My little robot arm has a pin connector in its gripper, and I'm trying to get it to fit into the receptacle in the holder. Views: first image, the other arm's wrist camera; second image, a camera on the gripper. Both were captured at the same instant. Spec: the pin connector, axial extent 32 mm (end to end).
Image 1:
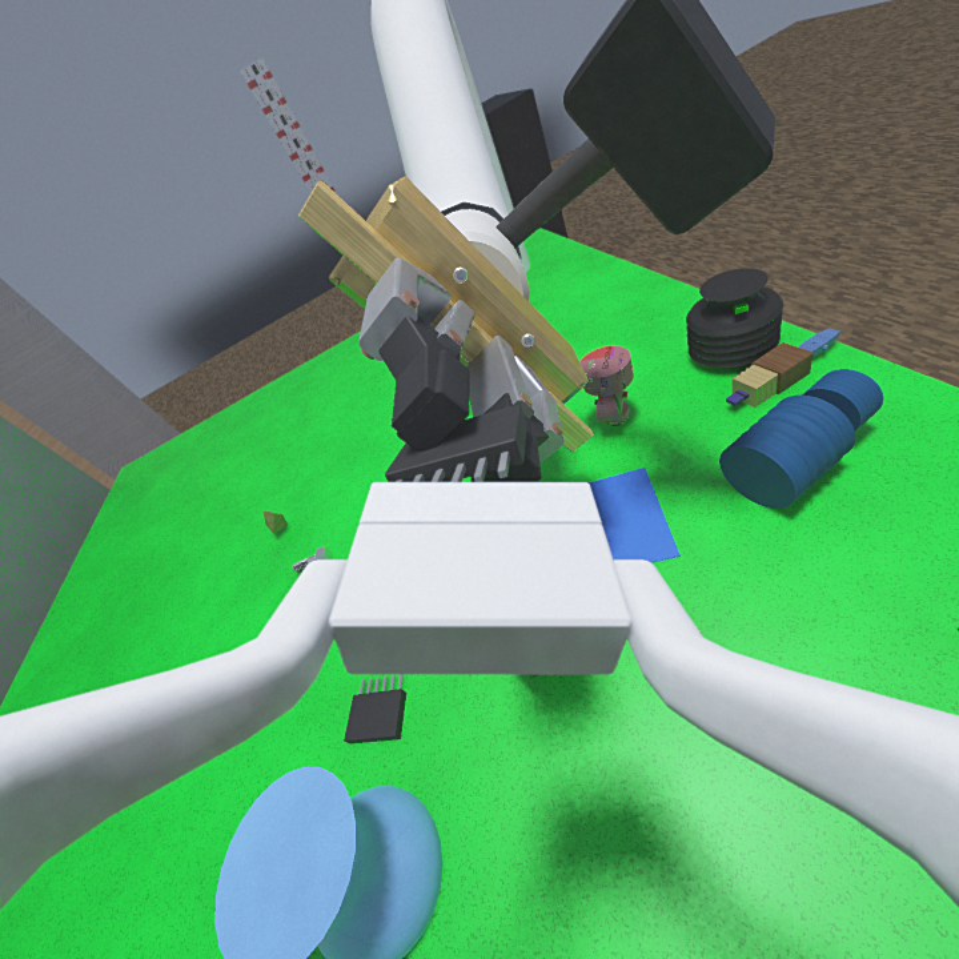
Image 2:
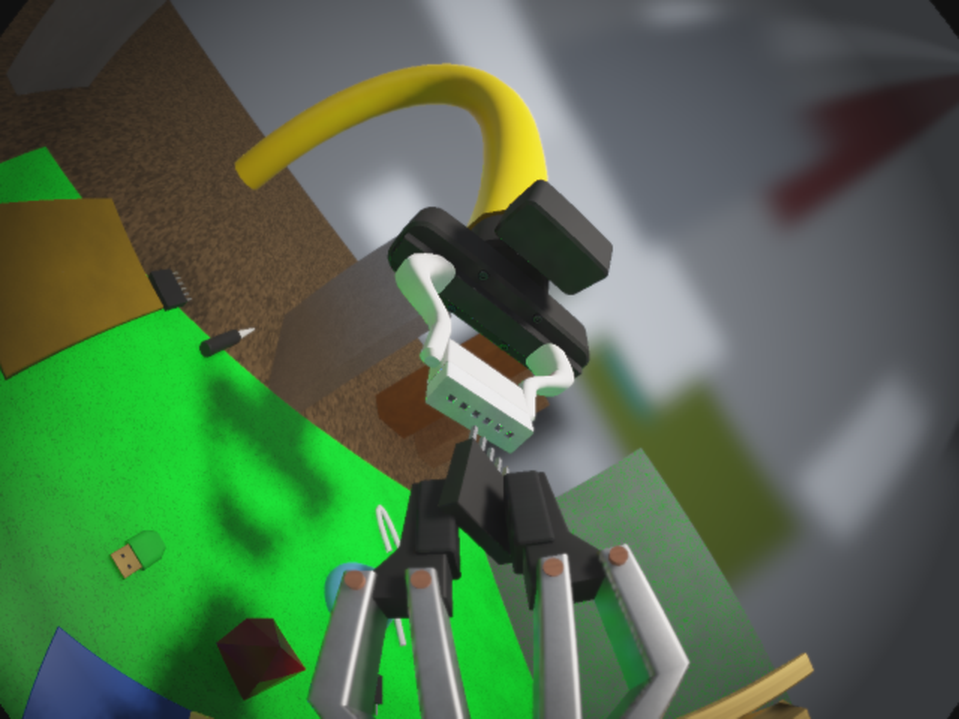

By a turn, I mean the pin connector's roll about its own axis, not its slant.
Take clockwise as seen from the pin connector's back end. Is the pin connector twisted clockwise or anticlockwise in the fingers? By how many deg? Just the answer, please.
27.6° anticlockwise
